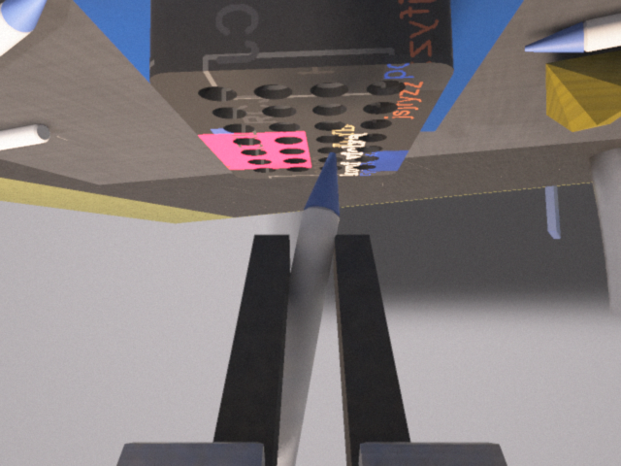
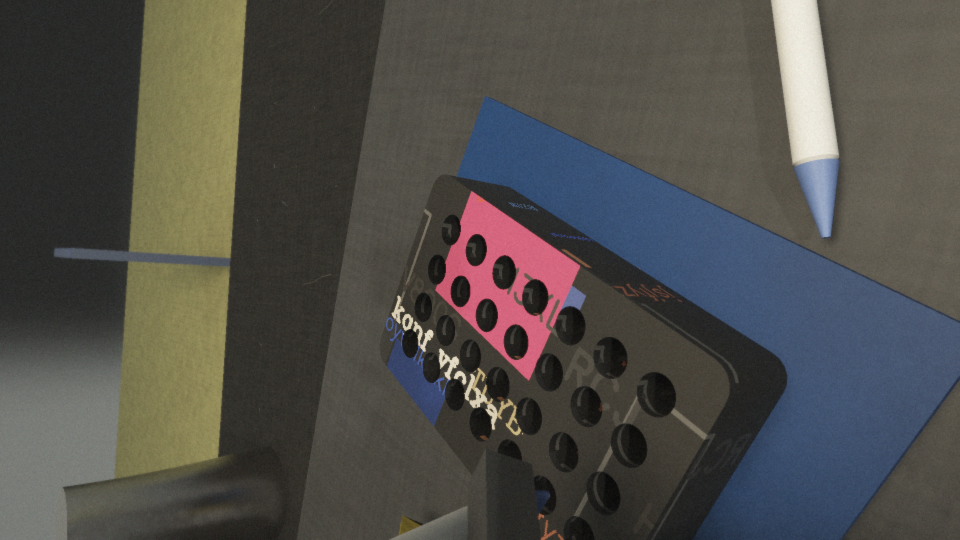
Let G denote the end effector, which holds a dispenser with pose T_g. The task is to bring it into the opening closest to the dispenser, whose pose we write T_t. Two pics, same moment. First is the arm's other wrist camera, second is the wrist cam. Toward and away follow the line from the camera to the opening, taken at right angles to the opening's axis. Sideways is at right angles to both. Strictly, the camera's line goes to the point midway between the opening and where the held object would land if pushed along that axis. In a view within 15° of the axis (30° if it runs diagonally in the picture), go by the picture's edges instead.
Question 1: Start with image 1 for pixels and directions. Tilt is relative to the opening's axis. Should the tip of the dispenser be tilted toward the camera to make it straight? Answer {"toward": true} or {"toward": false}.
{"toward": true}
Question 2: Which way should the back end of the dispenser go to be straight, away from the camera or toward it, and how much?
Away from the camera, 14.4 degrees.
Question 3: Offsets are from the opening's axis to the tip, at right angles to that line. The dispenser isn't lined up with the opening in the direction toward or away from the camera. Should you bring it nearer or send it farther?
Nearer
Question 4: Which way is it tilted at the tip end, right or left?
right
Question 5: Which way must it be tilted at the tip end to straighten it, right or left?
left
